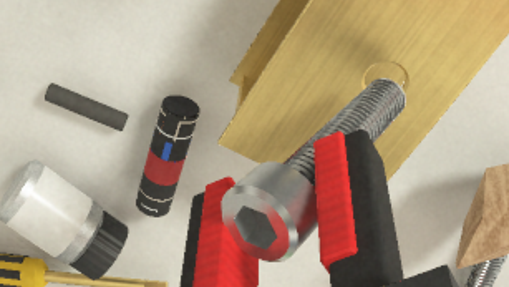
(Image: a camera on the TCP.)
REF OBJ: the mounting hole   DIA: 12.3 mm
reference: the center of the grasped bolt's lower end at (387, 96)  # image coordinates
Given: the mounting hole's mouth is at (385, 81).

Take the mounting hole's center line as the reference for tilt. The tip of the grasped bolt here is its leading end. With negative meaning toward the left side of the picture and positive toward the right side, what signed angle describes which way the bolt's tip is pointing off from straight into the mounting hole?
+27.5°
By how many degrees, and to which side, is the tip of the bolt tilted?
27.5° to the right
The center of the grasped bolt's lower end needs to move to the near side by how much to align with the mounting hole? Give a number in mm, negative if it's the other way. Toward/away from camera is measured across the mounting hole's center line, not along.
-1.9
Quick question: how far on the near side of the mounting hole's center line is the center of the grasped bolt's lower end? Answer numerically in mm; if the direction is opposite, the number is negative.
1.9
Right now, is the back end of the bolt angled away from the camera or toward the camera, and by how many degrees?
Toward the camera, 11.4 degrees
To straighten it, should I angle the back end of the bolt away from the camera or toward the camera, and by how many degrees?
Away from the camera, 11.4 degrees
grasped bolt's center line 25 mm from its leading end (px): (347, 136)
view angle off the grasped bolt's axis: 33.7°
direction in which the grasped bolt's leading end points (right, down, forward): [0.47, -0.40, 0.79]
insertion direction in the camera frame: [-0.02, -0.52, 0.85]
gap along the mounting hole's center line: 11.3 mm
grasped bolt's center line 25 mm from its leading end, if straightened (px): (397, 148)
